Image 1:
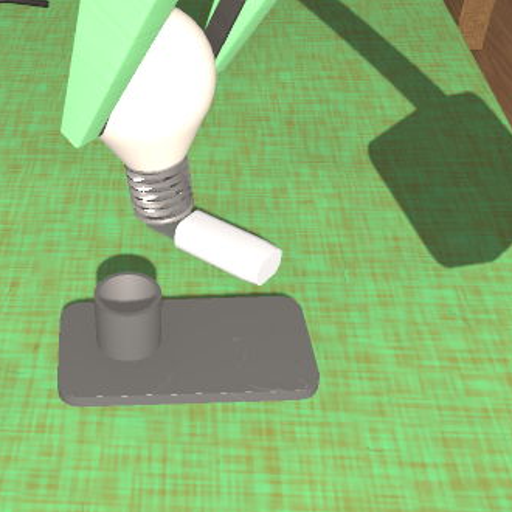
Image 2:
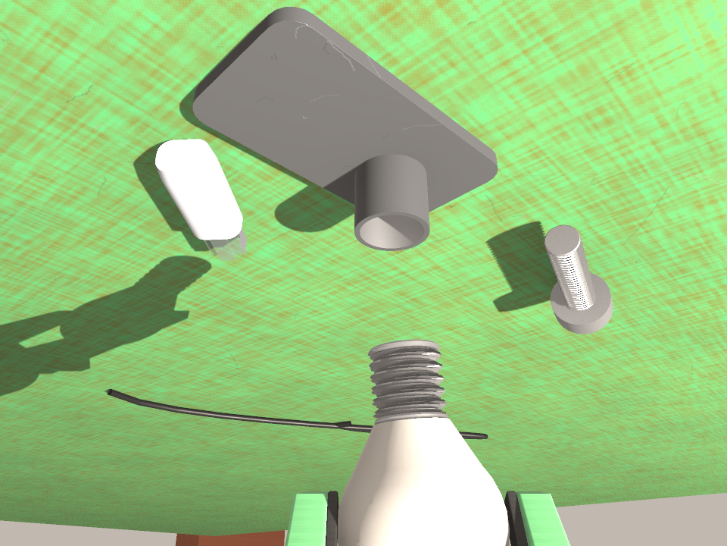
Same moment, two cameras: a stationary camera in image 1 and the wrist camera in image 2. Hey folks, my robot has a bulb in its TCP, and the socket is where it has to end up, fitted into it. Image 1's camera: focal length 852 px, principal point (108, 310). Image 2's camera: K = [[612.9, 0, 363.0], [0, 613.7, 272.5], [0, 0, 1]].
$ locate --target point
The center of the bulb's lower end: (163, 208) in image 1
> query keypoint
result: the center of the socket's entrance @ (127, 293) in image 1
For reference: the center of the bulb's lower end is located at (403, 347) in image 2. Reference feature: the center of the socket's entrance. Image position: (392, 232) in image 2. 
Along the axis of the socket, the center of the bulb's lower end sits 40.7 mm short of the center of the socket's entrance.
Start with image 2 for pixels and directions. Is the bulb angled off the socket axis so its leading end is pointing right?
no
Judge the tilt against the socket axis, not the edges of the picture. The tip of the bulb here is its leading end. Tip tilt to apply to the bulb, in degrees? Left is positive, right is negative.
-4°
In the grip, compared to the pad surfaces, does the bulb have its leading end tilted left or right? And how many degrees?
4° left
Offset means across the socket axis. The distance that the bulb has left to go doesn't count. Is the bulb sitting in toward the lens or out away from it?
in
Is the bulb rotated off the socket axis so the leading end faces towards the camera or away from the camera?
towards
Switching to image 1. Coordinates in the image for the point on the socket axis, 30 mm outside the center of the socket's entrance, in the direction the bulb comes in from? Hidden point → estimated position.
(125, 215)
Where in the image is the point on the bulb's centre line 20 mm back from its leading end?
(153, 143)
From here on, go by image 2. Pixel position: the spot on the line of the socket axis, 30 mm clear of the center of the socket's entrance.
(394, 330)
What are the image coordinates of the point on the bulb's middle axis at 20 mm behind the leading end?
(412, 437)
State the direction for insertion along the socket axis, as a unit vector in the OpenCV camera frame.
[0.00, -0.89, 0.46]
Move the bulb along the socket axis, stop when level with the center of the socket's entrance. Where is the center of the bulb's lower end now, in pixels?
(399, 200)
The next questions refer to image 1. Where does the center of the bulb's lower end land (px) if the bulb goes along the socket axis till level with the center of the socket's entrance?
(162, 318)
